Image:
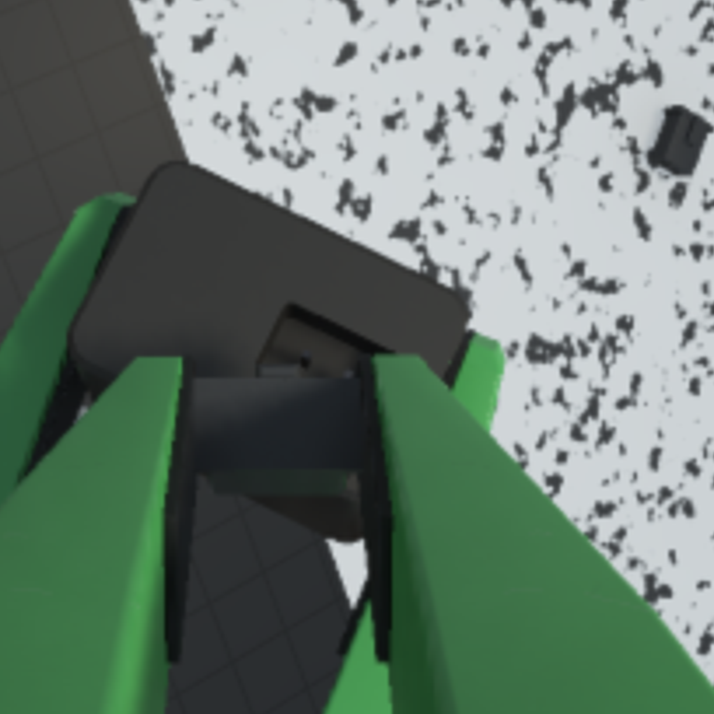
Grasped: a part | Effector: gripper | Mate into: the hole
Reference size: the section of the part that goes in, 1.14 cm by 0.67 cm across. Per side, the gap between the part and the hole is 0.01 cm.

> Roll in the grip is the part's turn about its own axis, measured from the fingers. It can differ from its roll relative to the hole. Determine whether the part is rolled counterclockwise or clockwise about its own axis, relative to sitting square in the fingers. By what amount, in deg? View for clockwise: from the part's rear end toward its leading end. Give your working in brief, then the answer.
Across its leading end, its midline runs from [210, 455] to [345, 455]
Square in the fingers, that would run from [210, 455] to [345, 455]
So it's rolled about 0°
Final answer: 0°
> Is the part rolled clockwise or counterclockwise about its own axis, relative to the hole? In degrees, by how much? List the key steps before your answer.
Across its leading end, its midline runs from [210, 455] to [345, 455]
Matched to the hole, that would run from [217, 425] to [338, 485]
So it's rolled about 27° counterclockwise
Final answer: 27° counterclockwise
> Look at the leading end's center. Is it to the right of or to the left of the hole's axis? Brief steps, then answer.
Leading end at [277, 455], hole at [327, 360]
Gap along the axis ≈ 10.6 mm
Pushed straight in, it lands at [277, 474]
Its miss has a component of 50.2 px left
Scale that way ≈ 11.13 px/mm
Offset = 50.2 / 11.13 = 4.5 mm
Final answer: Left
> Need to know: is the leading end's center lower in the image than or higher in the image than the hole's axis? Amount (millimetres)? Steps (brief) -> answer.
Leading end at [277, 455], hole at [327, 360]
Gap along the axis ≈ 10.6 mm
Pushed straight in, it lands at [277, 474]
Its miss has a component of 113.9 px toward the bottom of the picture
Scale that way ≈ 10.95 px/mm
Offset = 113.9 / 10.95 = 10.4 mm
Final answer: 10.4 mm lower
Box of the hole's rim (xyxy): [253, 299, 402, 422]
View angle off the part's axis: 9°
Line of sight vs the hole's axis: 12°
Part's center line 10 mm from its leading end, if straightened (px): [277, 435]
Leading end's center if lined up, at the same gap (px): [330, 335]
